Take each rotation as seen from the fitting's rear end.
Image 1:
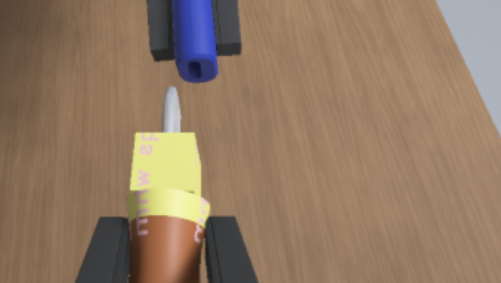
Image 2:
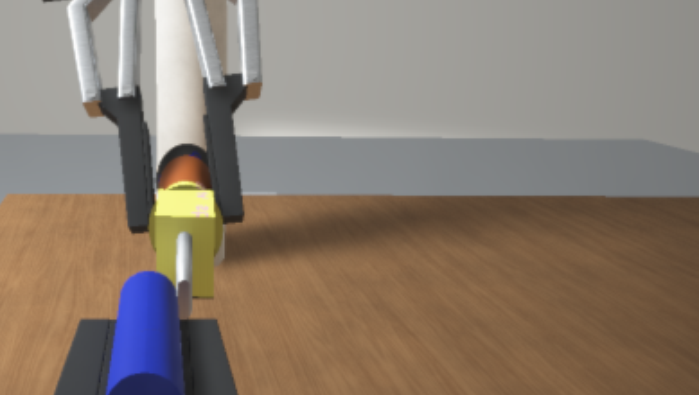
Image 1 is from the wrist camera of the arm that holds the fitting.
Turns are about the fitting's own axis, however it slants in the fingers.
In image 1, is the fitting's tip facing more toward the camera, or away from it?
Away

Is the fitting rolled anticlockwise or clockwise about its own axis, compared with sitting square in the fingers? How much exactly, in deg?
6 degrees anticlockwise

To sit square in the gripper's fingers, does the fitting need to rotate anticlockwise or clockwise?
Clockwise
